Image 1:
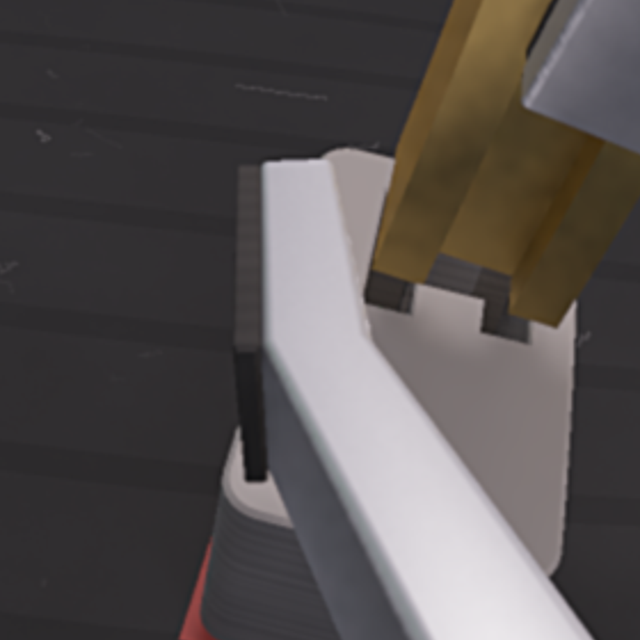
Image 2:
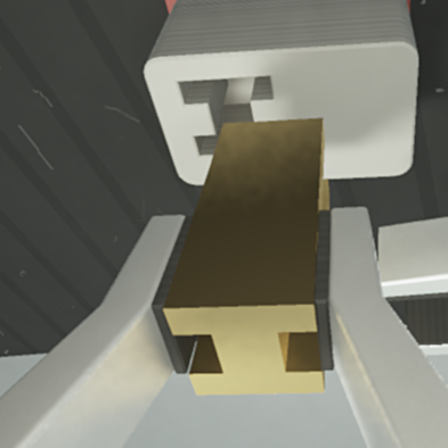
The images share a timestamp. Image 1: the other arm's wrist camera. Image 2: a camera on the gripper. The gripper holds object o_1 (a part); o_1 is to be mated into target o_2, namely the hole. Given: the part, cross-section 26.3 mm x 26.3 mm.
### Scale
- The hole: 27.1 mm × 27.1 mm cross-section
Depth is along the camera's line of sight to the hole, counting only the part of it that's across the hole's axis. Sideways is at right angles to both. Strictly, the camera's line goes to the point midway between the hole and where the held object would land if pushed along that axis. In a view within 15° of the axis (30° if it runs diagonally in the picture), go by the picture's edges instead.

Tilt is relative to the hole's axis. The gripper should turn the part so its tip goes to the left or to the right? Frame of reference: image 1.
So the tip goes to the right.
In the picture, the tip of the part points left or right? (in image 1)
left
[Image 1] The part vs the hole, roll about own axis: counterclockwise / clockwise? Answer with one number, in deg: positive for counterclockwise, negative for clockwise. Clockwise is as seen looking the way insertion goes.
0
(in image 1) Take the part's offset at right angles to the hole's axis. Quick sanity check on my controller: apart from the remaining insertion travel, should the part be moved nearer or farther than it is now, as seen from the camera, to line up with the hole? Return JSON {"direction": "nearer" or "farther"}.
{"direction": "farther"}
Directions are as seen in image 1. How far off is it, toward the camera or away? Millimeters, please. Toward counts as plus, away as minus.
+15.8 mm
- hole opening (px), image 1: (454, 261)
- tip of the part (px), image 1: (474, 232)
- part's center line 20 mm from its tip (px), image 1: (526, 125)
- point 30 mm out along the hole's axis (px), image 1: (502, 119)
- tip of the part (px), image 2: (279, 162)
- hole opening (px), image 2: (232, 119)
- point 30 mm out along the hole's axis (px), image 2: (217, 183)
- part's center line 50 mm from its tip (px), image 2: (258, 293)
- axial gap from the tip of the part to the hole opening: 21.3 mm
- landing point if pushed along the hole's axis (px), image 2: (284, 118)
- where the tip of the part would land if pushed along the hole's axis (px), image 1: (439, 331)
